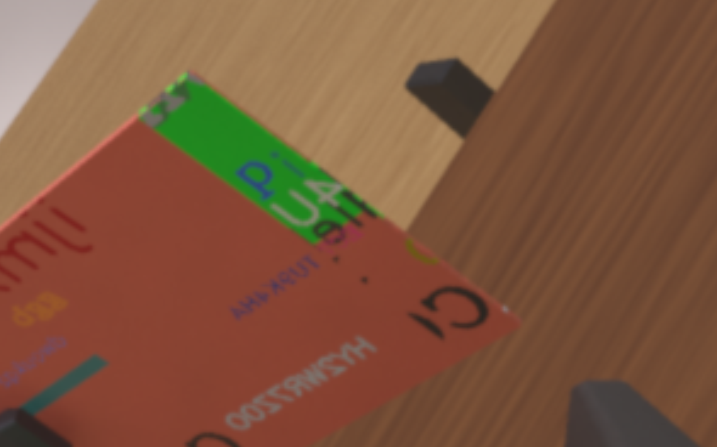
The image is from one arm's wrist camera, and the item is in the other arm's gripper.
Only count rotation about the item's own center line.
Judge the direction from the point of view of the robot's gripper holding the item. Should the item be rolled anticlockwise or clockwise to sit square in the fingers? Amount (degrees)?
5.5° anticlockwise

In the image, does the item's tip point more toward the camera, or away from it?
Toward

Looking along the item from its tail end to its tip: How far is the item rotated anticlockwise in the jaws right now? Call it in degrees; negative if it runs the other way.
-5.5
